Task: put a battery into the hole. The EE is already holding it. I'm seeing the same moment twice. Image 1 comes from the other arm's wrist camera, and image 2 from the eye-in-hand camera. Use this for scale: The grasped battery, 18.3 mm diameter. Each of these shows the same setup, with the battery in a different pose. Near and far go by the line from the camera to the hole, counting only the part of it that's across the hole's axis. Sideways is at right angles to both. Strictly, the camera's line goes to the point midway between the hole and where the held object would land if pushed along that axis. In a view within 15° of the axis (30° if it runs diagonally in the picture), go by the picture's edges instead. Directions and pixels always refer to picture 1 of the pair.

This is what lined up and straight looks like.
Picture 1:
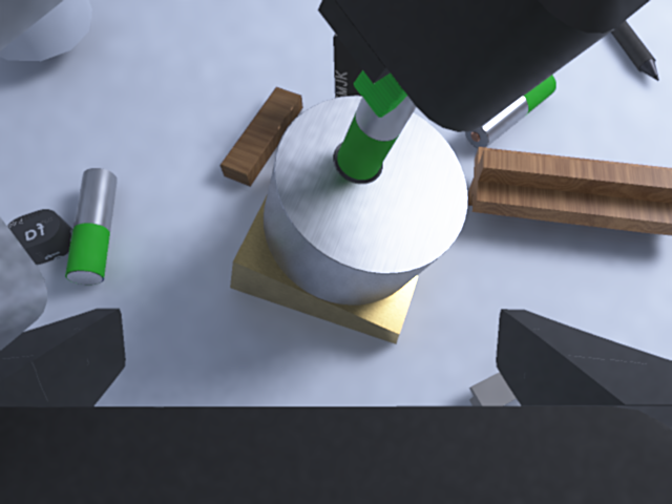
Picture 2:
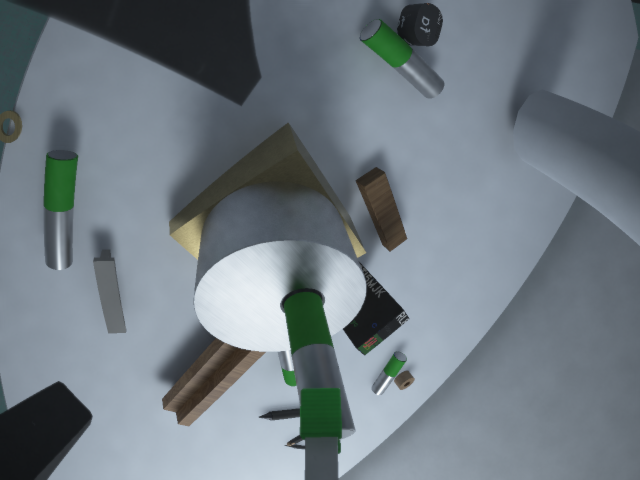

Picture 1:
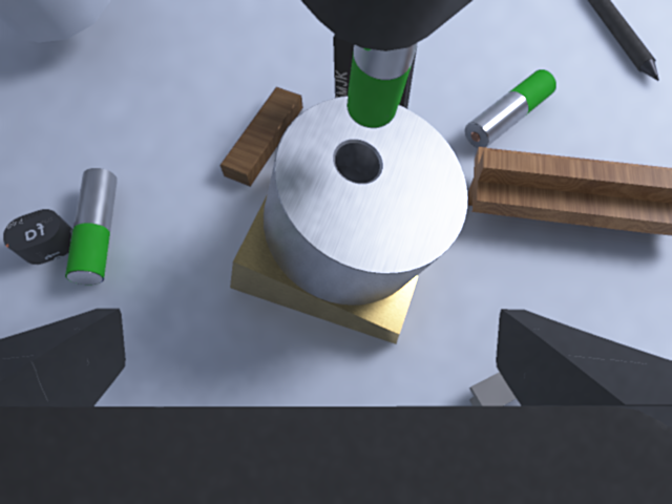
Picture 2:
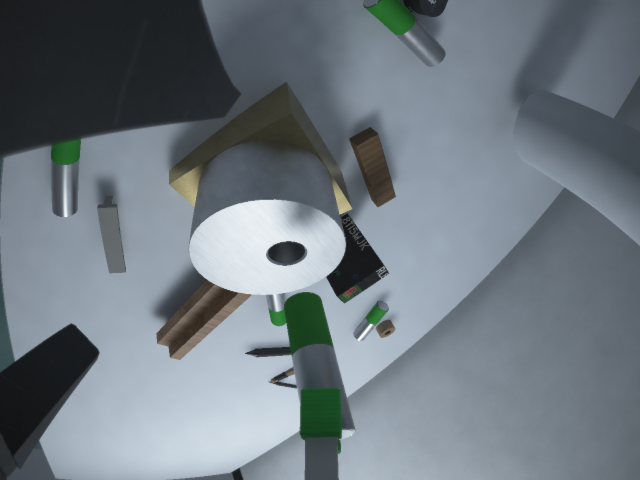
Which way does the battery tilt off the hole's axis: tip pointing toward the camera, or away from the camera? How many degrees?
9 deg away
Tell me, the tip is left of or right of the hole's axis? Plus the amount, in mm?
4.6 mm left
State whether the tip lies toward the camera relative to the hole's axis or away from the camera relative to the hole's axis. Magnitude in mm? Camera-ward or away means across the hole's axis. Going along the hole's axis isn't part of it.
2.3 mm away
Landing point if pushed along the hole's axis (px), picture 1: (350, 152)

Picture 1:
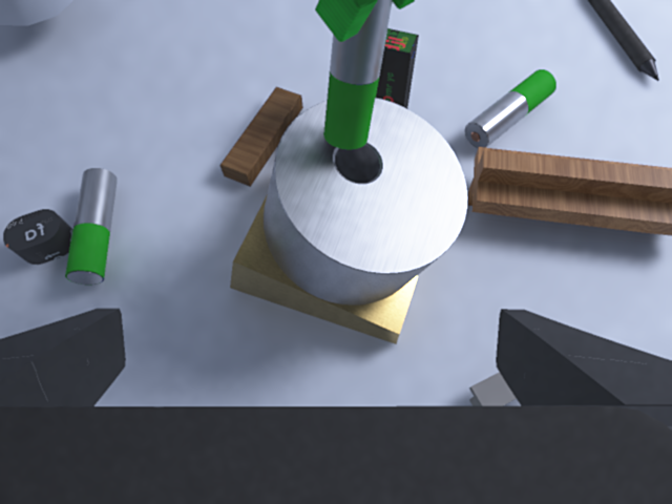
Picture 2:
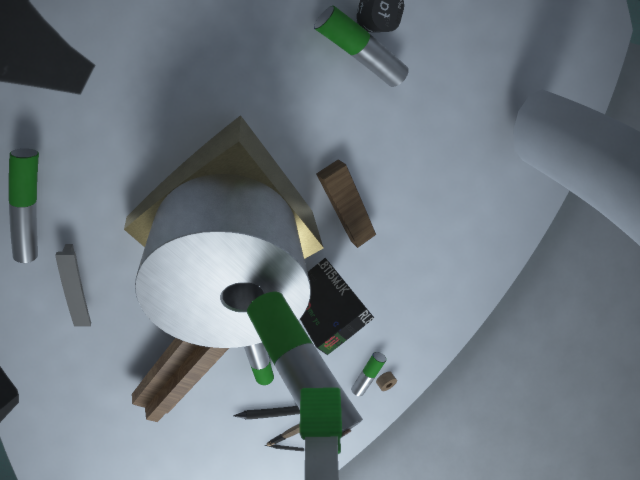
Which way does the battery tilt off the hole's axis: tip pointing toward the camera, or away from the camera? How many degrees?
16 deg toward
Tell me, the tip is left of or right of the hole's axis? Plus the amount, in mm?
9.0 mm left
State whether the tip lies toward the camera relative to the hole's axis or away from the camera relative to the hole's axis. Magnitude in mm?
4.1 mm away
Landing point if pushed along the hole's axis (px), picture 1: (342, 144)
